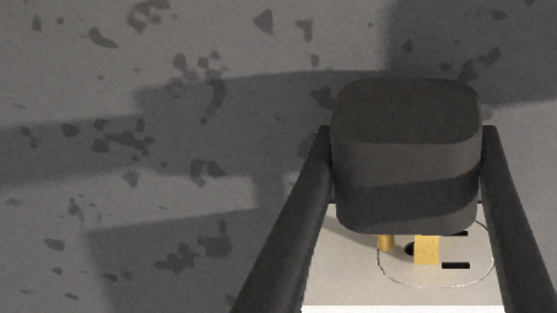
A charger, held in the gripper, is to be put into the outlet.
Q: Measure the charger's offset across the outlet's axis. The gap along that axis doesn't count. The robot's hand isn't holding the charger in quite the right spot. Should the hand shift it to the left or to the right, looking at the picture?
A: It should shift it to the right.
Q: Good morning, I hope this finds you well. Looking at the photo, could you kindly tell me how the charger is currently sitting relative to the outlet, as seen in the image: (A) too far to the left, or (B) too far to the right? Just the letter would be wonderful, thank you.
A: A
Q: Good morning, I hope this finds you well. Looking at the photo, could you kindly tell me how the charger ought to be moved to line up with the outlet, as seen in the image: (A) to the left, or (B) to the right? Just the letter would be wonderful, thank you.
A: B
